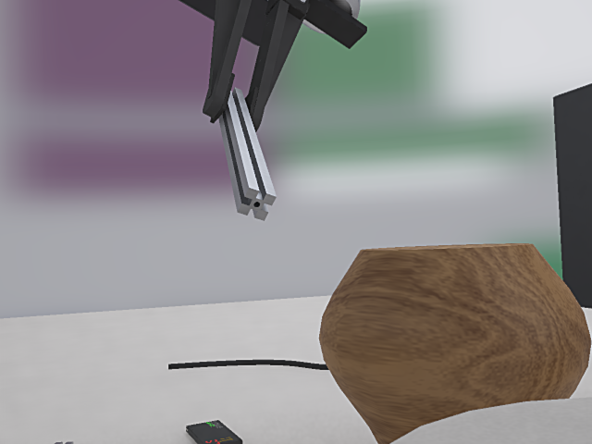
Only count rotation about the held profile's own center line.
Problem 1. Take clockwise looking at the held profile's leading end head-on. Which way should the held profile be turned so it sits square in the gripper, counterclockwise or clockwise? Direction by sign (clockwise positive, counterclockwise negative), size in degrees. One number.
7.8

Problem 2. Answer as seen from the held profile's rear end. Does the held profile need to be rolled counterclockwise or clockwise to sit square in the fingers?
counterclockwise

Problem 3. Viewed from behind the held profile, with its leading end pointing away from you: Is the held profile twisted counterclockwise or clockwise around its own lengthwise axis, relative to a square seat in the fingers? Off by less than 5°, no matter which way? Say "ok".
clockwise

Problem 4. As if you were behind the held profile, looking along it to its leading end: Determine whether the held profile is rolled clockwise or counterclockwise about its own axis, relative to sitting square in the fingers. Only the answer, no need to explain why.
clockwise
